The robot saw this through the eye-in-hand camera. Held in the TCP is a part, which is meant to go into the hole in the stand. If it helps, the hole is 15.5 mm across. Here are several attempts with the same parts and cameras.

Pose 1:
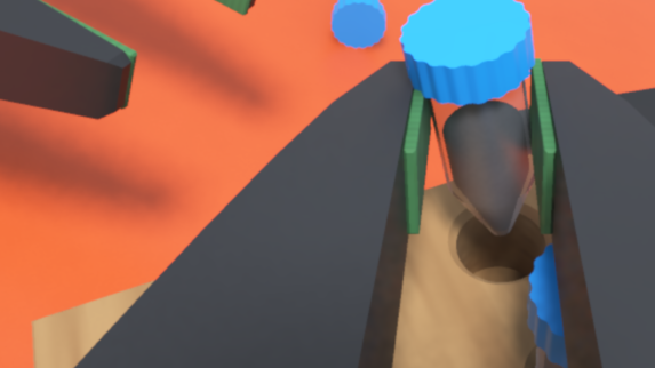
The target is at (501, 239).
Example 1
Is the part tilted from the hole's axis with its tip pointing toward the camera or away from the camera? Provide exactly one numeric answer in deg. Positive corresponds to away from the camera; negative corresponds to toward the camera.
-2
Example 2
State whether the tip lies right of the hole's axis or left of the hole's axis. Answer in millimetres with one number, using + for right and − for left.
-0.1
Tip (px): (500, 227)
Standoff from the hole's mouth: 1.2 mm

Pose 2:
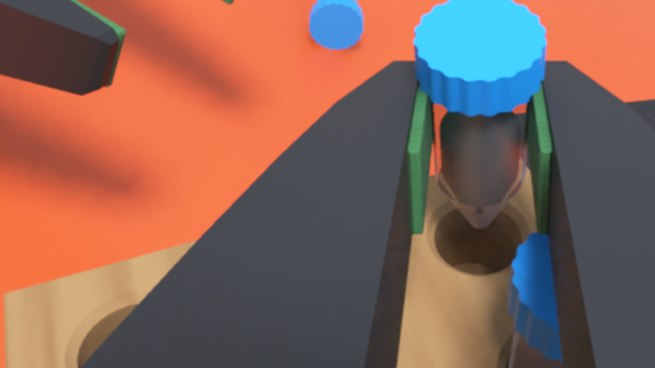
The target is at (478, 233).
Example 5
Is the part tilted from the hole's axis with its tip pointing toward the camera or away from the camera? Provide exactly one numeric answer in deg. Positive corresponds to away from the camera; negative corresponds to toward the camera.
4
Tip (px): (480, 219)
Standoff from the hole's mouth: 1.6 mm

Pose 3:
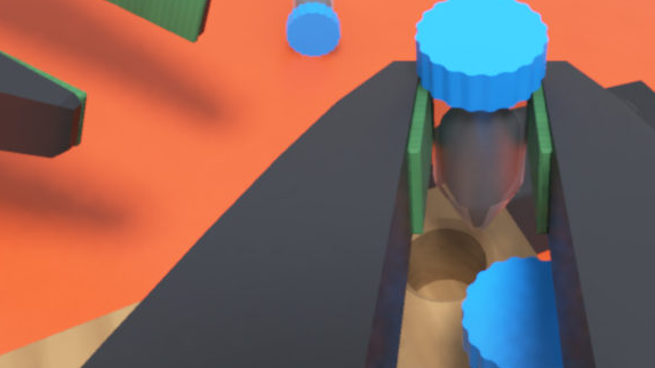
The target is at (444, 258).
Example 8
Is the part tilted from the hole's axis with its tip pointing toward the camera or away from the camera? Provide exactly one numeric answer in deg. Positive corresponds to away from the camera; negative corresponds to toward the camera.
-1
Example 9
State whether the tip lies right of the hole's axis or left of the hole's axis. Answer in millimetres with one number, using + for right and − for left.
6.0
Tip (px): (477, 223)
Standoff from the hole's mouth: 9.9 mm

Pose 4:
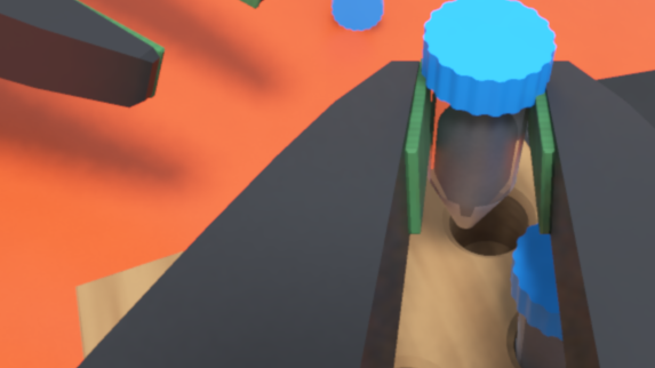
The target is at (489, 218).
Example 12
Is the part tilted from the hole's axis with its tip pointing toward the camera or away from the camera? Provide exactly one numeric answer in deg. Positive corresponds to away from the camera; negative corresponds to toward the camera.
0
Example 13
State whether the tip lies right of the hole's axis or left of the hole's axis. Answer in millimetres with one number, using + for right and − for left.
-4.4
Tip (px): (465, 219)
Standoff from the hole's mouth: 12.1 mm

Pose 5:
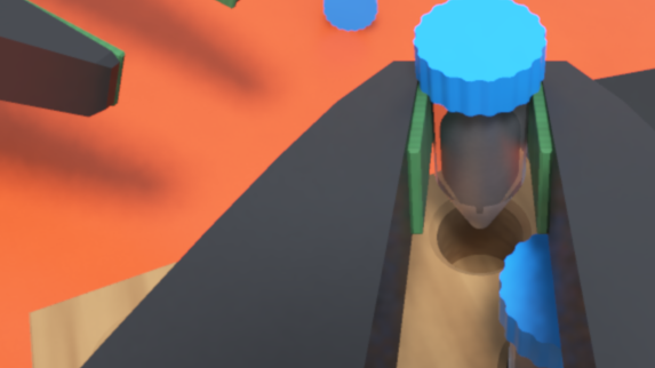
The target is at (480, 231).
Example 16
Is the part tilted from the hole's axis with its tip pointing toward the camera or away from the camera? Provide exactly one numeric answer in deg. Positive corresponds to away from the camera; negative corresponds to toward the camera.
0
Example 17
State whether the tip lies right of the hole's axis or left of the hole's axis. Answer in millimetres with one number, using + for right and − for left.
0.0
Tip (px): (480, 219)
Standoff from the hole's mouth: 3.4 mm

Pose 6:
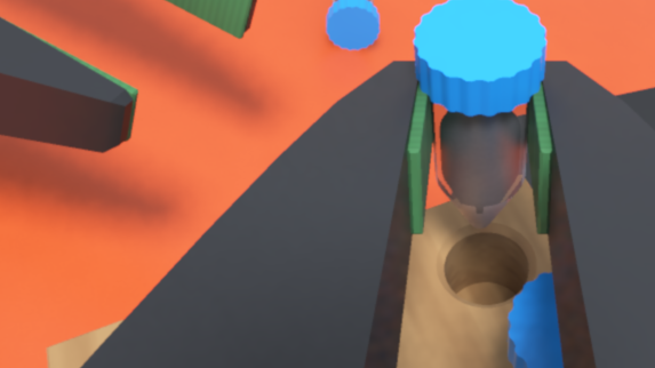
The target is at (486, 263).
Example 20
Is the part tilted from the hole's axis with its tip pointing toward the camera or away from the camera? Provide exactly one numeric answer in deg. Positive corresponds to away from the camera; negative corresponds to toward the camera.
0
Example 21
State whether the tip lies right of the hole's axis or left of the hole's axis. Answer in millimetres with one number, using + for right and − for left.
-1.2
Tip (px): (480, 219)
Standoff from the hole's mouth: 10.2 mm
